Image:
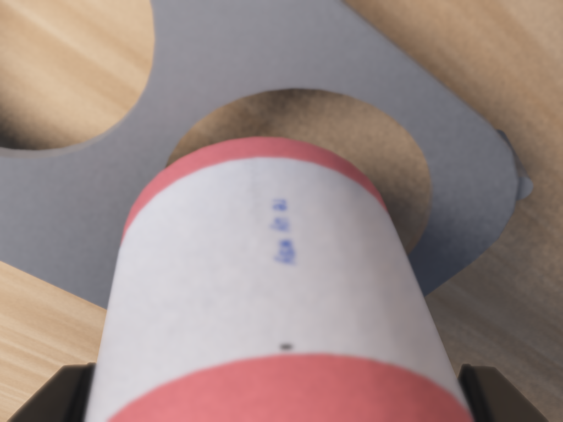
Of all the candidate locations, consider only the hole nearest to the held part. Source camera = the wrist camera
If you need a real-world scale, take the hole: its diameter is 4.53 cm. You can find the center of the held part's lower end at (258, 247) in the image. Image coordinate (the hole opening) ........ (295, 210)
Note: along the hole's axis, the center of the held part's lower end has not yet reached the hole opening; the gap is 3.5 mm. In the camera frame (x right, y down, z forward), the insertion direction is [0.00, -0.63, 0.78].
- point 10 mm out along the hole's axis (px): (297, 251)
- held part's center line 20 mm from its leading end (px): (267, 337)
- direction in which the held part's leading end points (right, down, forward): [-0.09, -0.59, 0.81]
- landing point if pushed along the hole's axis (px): (259, 233)
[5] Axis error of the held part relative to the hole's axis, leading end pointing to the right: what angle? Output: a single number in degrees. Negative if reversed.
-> -5.4
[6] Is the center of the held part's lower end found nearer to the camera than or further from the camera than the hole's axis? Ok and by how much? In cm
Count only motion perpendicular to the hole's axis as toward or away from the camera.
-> further, 0.51 cm
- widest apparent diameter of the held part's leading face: 240 px
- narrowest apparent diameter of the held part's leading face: 185 px
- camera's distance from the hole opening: 9.8 cm
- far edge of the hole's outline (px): (292, 302)
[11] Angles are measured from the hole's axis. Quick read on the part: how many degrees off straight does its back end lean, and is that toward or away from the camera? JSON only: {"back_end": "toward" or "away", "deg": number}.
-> {"back_end": "toward", "deg": 3.2}
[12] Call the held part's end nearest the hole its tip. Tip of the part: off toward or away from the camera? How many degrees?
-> Away, 3.2°
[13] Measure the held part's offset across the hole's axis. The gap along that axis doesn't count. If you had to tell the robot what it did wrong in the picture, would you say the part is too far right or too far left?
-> I'd say it's too far left.
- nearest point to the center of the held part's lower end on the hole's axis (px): (296, 224)
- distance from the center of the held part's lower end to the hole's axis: 0.80 cm
